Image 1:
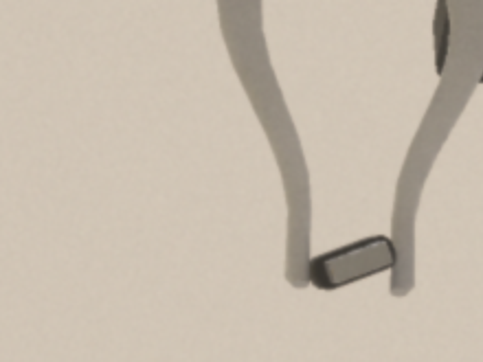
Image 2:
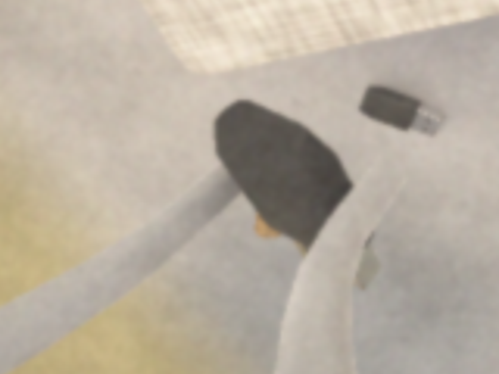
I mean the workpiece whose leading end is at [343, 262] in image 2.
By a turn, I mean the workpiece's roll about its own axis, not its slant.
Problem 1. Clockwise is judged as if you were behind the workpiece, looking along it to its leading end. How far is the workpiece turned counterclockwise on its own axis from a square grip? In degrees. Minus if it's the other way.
-25
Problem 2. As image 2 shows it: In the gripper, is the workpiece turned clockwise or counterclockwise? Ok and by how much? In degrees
clockwise, 25°
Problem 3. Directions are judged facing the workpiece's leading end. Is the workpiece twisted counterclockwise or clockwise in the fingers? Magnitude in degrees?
counterclockwise, 25°
